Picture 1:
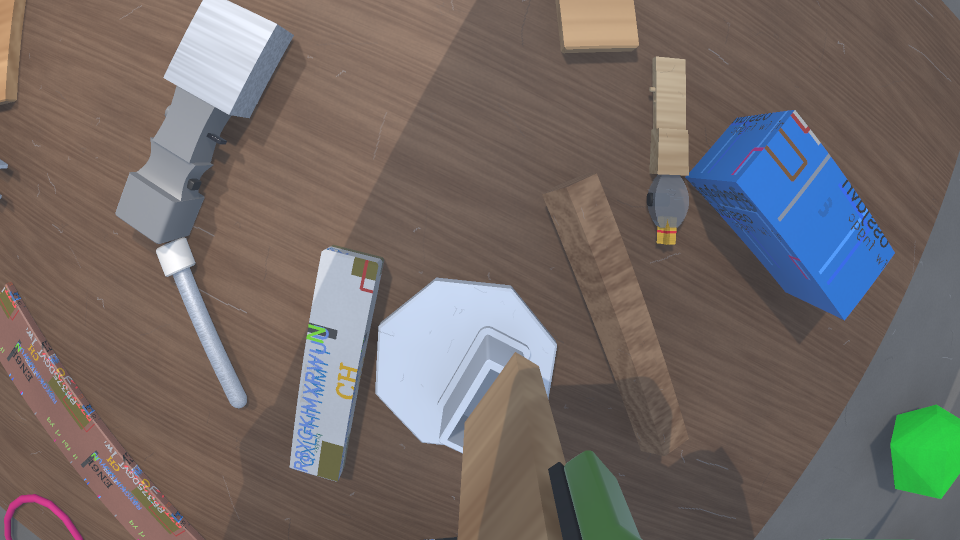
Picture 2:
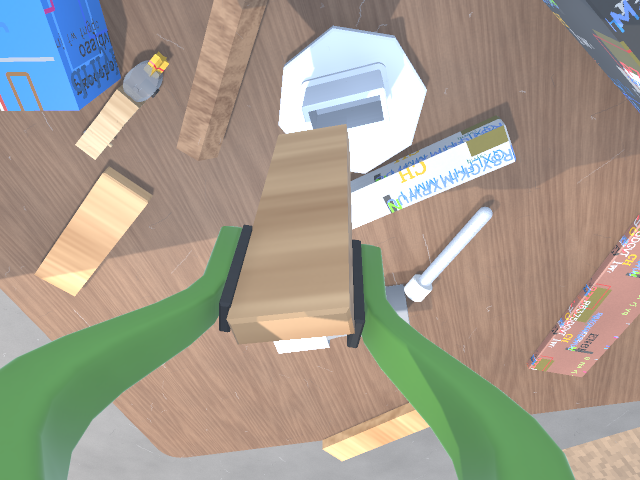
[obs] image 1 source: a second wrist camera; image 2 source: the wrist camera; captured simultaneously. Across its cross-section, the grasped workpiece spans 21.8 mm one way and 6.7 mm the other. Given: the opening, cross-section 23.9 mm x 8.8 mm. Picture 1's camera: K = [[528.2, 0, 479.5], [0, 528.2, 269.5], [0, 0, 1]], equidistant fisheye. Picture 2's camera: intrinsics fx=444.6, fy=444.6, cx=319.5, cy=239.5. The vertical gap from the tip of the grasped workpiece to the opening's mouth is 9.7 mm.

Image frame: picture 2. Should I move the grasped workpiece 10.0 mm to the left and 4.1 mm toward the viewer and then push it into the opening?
Not yet. That move goes the wrong way. Twist the grasped workpiece 4 degrees anticlockwise, as seen from its tail end. Shift the grasped workpiece 10.0 mm to the right and 4.1 mm toward the viewer. Then slide it straight in.

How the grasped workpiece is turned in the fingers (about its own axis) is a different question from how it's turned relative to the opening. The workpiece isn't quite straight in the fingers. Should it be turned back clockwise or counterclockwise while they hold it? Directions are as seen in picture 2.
It should be turned back clockwise, 18 degrees.

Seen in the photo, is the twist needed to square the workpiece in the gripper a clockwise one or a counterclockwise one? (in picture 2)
It's a clockwise twist.
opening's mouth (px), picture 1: (482, 412)
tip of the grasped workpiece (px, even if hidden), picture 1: (501, 393)
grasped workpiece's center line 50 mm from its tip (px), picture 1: (512, 527)
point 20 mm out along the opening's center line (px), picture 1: (483, 452)
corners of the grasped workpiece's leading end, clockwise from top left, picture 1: (515, 354), (534, 365), (487, 430), (468, 420)
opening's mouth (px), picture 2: (346, 116)
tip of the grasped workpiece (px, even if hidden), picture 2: (314, 138)
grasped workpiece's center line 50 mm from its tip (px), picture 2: (303, 228)
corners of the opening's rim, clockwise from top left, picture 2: (308, 111), (379, 94), (384, 120), (314, 136)
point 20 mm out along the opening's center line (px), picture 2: (346, 141)
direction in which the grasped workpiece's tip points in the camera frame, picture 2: [0.04, -0.60, 0.80]
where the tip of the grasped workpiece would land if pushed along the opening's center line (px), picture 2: (315, 126)
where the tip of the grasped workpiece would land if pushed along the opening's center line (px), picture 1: (499, 377)
